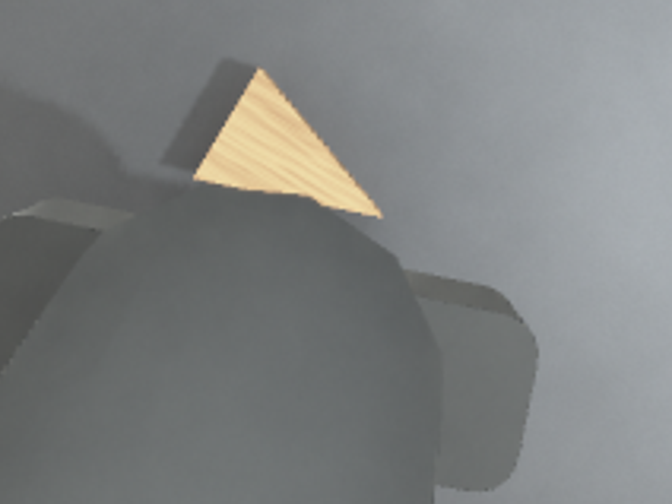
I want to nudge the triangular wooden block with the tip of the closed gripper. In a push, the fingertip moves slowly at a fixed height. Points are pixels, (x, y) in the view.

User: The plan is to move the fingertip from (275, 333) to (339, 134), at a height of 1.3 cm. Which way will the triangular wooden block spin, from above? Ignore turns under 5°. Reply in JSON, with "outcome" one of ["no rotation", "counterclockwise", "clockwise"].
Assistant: {"outcome": "counterclockwise"}
